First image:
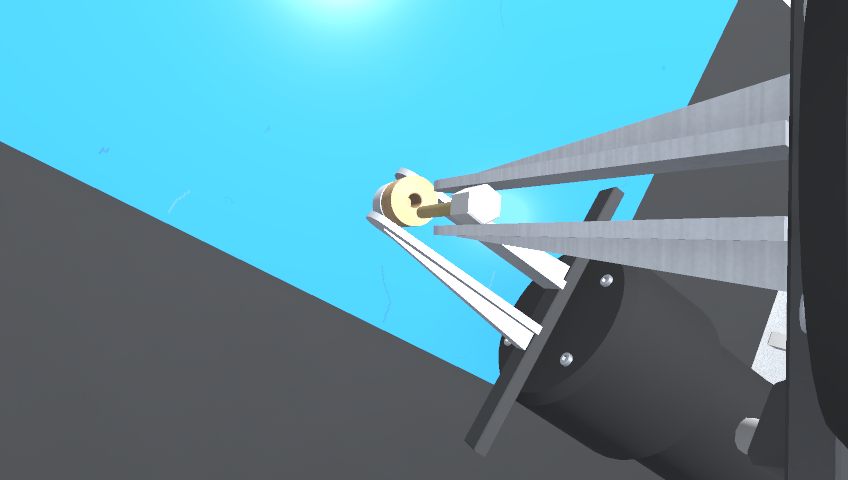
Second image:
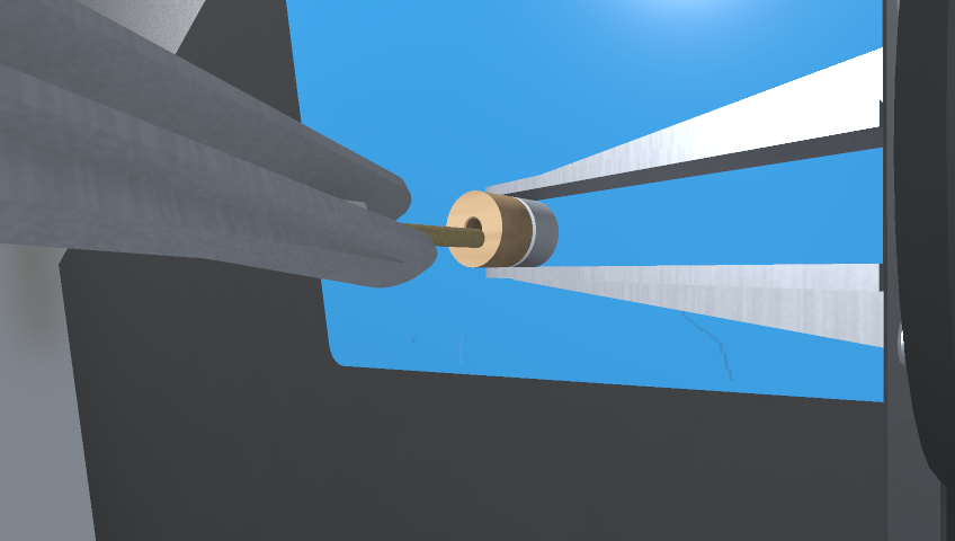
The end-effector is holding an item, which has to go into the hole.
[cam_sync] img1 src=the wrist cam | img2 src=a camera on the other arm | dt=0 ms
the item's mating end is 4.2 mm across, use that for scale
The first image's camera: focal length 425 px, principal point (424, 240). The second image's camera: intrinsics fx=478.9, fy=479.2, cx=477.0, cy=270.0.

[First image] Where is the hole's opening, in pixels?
(415, 200)
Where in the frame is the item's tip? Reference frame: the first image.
(422, 212)
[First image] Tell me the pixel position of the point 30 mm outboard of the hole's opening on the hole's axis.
(454, 192)
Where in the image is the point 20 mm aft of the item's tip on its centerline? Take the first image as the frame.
(447, 209)
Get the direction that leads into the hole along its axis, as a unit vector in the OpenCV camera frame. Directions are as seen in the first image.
[-0.39, 0.00, 0.92]
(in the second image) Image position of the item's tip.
(477, 238)
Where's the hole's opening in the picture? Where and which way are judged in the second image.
(472, 229)
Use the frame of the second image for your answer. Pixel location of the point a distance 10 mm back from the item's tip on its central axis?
(445, 236)
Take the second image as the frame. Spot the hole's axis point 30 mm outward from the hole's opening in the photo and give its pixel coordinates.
(363, 219)
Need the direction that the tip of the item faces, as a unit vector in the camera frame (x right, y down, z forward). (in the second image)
[0.67, -0.01, 0.74]
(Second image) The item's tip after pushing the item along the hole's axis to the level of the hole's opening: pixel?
(484, 239)
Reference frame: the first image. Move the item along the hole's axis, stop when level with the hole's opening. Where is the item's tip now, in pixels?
(419, 212)
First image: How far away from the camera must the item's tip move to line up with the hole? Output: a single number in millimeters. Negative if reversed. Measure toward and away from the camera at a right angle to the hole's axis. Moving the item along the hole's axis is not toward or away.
-0.8
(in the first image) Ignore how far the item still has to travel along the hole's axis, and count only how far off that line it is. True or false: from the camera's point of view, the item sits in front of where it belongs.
False
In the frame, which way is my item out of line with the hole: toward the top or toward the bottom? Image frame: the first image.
bottom
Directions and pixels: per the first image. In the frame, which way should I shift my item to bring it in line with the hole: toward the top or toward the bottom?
top
